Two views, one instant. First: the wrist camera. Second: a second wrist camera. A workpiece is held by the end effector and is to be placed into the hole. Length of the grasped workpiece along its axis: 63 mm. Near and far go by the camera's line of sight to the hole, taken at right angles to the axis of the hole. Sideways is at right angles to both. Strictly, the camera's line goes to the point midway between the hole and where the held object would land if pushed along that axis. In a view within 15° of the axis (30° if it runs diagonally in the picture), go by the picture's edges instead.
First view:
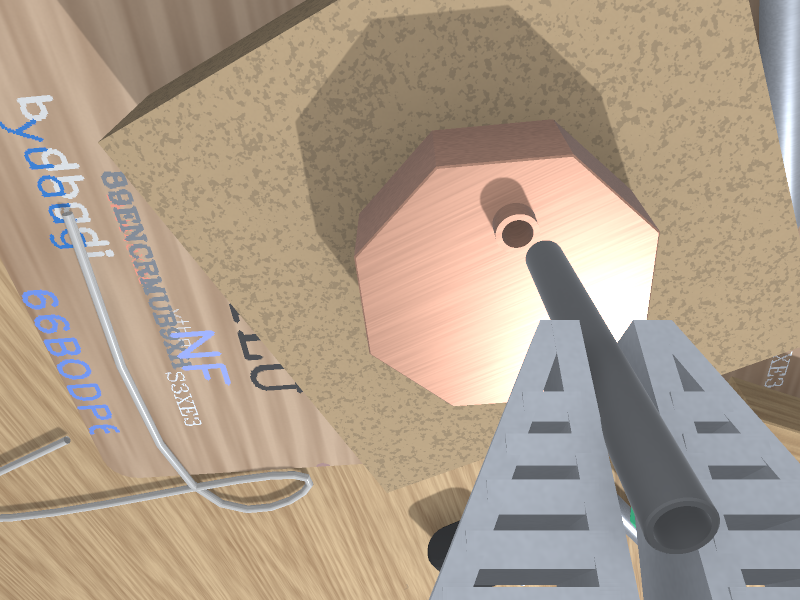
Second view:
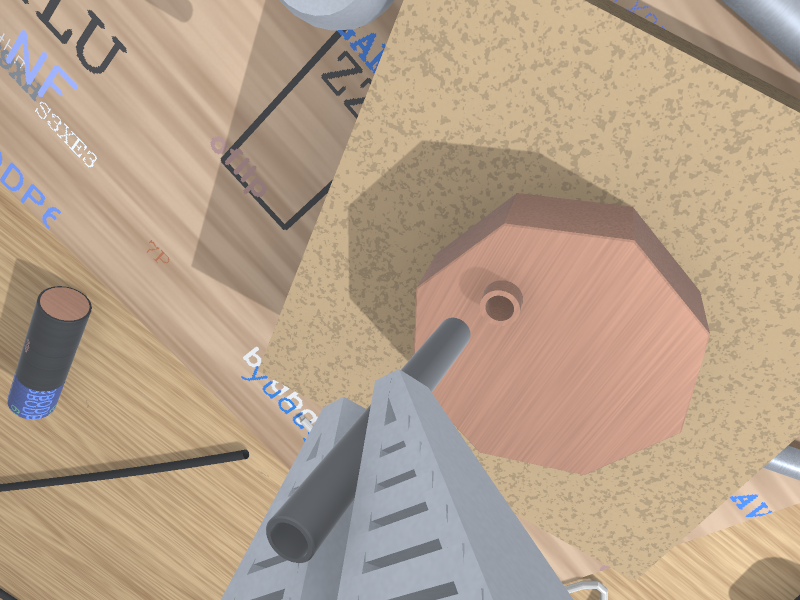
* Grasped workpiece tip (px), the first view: (544, 257)
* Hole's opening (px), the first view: (517, 234)
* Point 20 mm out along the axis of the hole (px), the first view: (533, 284)
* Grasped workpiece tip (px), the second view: (454, 332)
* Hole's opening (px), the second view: (499, 308)
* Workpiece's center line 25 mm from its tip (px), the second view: (409, 390)
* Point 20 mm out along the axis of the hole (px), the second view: (484, 353)
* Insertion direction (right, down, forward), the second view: [0.28, -0.45, 0.84]
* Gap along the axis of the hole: 25.3 mm
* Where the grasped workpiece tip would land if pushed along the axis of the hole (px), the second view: (478, 278)
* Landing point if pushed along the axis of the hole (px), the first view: (522, 195)
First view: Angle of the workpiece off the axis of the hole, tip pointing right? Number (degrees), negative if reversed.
-3
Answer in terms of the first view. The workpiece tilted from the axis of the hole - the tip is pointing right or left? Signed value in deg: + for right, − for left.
-3
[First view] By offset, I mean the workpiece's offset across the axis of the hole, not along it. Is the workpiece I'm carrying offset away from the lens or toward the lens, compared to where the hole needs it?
It's offset toward the lens.
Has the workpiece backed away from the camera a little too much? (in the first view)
No
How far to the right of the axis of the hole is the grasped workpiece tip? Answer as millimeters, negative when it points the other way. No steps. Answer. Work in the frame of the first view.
3.4
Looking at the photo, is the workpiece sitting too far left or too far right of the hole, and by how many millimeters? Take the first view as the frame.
Too far right, 3.4 mm
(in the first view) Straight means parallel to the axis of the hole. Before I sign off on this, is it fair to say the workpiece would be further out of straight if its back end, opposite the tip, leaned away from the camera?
No
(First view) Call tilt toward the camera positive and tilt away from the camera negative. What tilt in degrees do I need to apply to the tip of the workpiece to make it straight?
+8°
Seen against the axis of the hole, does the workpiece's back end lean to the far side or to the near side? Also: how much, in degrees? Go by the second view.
Near side, 5°
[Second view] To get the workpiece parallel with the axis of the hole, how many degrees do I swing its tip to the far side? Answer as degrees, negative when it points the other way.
-5
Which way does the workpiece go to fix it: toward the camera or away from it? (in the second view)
Away from the camera, 5.5 mm.
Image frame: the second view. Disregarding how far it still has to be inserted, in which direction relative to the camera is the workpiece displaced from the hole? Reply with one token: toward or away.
toward
